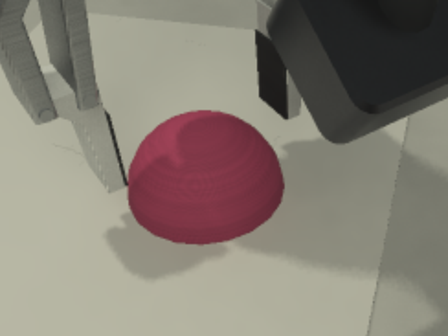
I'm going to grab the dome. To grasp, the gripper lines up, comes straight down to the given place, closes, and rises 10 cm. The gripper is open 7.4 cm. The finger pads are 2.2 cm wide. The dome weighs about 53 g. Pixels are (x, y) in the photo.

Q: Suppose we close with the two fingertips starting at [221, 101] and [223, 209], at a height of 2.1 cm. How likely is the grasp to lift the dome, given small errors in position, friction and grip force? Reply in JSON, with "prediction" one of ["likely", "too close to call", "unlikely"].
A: {"prediction": "unlikely"}
